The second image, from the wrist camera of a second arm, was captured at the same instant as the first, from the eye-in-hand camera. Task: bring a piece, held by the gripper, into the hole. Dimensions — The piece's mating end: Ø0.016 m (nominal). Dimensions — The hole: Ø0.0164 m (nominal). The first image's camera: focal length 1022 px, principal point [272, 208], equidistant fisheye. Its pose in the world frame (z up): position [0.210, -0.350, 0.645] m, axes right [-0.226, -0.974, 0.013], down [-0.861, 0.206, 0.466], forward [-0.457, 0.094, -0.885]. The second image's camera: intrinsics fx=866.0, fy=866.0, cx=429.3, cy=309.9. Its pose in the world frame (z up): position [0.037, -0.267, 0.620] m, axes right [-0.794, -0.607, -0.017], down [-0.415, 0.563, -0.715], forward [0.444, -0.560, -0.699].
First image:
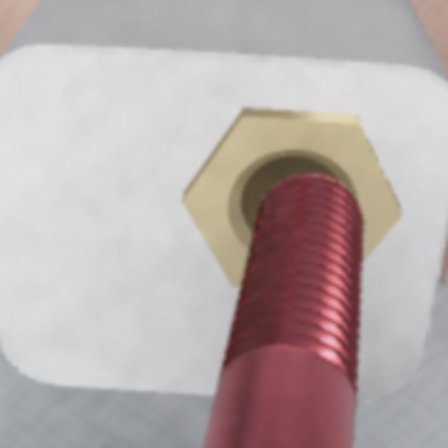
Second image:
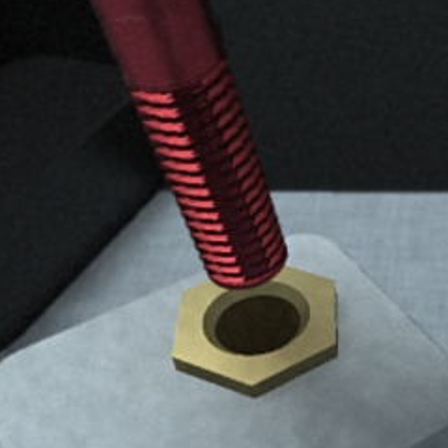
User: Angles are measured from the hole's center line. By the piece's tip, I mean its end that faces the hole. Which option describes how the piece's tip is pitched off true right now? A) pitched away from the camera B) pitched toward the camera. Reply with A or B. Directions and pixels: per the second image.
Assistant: A

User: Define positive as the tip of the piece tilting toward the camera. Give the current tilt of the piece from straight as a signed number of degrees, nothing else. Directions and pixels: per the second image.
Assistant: -2

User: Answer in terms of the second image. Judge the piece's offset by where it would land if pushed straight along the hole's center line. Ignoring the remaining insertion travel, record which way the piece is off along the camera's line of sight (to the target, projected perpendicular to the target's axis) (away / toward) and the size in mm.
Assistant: Away, 4 mm

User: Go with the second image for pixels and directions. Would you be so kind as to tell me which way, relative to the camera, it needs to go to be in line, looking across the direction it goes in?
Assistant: Toward the camera

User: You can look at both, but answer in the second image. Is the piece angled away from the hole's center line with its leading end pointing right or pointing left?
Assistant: right

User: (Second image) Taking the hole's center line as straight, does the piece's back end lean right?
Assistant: no
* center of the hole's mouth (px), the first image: [293, 208]
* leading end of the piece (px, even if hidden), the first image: [310, 220]
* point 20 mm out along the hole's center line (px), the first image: [297, 276]
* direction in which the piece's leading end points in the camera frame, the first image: [0.10, -0.46, 0.88]
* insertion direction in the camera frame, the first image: [-0.01, -0.47, 0.88]
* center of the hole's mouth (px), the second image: [256, 316]
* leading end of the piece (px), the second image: [247, 261]
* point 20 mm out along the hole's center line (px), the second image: [238, 235]
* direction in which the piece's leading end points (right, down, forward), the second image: [0.10, 0.66, 0.74]
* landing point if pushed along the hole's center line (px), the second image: [256, 301]
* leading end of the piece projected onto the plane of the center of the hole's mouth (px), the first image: [307, 188]
